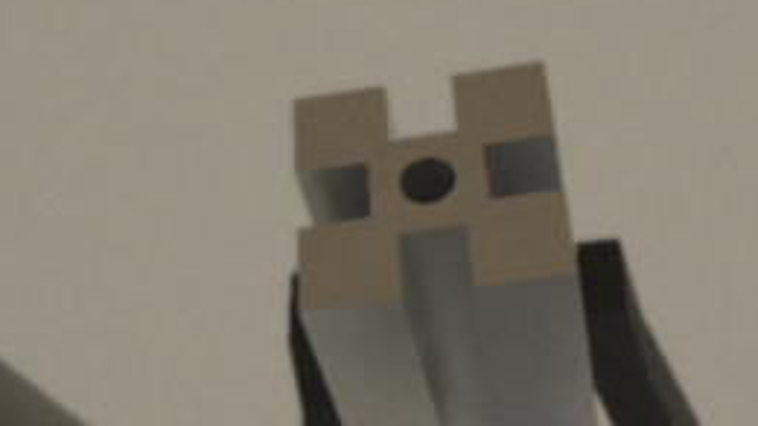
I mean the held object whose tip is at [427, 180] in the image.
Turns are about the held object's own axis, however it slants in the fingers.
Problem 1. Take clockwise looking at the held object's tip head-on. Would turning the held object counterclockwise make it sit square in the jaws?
No
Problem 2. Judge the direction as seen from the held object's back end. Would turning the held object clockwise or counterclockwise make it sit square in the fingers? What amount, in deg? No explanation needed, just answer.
Counterclockwise, 3 degrees
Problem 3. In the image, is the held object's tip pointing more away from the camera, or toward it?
Toward
